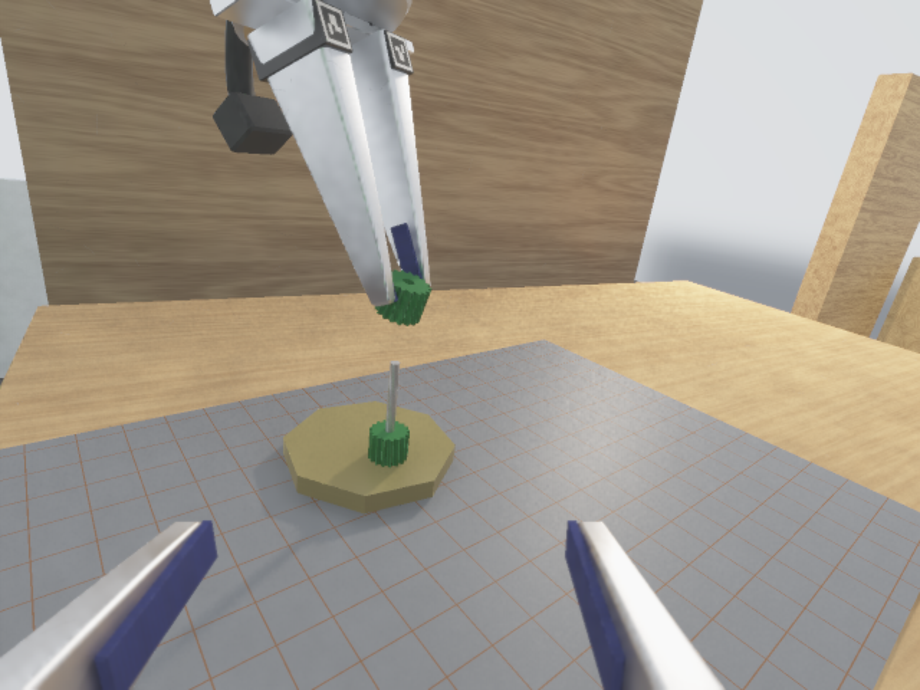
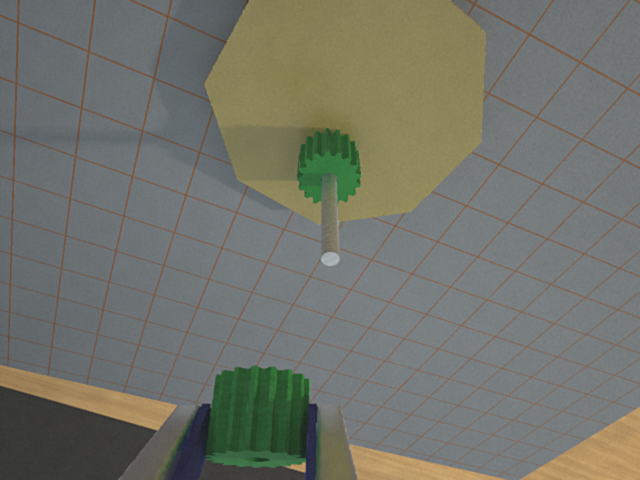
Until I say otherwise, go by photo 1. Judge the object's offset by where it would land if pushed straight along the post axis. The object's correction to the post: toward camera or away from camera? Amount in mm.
Away from camera, 20 mm.
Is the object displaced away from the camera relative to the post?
No
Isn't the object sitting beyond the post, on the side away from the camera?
No
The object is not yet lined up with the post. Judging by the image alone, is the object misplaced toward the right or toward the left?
Toward the left
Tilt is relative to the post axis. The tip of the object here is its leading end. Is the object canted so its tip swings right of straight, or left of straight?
Left
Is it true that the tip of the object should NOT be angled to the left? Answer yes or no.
yes
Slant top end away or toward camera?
away
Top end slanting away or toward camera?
toward
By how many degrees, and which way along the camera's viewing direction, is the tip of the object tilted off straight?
9° away from the camera
